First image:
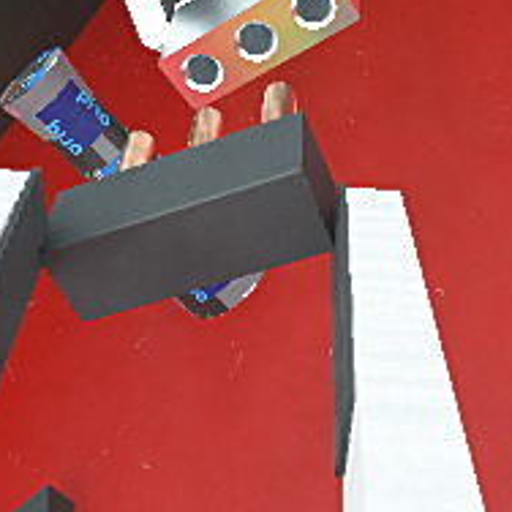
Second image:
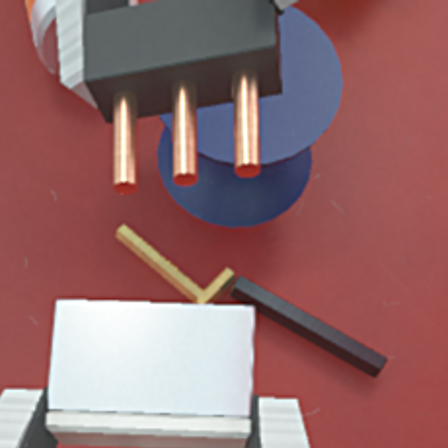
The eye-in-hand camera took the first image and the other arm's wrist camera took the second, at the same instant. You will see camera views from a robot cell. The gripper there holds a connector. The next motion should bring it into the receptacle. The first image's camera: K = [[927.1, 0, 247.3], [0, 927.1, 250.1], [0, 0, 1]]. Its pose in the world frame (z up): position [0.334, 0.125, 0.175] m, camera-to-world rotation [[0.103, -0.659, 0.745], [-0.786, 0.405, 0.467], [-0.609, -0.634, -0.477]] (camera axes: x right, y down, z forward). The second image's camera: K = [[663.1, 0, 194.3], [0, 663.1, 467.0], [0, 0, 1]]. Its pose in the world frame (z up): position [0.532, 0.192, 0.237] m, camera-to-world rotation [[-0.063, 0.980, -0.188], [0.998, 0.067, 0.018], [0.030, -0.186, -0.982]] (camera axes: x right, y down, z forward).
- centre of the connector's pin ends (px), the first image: [208, 120]
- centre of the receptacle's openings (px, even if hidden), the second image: [157, 317]
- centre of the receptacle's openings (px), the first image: [255, 41]
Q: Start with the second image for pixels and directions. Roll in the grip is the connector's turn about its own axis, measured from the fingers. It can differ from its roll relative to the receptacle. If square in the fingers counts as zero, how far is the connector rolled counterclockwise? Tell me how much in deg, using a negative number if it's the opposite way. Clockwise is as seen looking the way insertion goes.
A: 24
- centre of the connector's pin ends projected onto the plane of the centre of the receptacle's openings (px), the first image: [226, 37]
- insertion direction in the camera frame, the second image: [-0.04, 0.98, -0.19]
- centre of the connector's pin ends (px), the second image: [185, 179]
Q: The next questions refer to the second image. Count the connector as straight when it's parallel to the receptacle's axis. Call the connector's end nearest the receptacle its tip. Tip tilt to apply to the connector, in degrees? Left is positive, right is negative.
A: +3°
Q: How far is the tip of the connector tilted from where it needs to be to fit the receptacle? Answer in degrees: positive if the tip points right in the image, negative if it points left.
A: +3°
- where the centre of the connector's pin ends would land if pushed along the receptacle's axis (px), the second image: [178, 310]
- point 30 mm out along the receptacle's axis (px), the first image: [240, 136]
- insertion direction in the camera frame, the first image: [0.08, -0.66, 0.75]
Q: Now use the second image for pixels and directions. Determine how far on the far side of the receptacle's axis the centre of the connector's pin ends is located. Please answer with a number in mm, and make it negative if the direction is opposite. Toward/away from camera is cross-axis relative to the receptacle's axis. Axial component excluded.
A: -3.8
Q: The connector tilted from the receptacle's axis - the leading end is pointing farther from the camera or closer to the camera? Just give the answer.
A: farther
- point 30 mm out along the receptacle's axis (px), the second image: [165, 175]
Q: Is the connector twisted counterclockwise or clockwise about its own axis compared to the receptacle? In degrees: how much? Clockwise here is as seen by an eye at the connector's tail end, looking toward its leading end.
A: clockwise, 12°
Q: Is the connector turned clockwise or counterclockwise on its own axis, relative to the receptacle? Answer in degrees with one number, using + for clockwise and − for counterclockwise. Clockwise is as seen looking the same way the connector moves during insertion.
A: 12
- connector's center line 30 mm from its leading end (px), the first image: [187, 234]
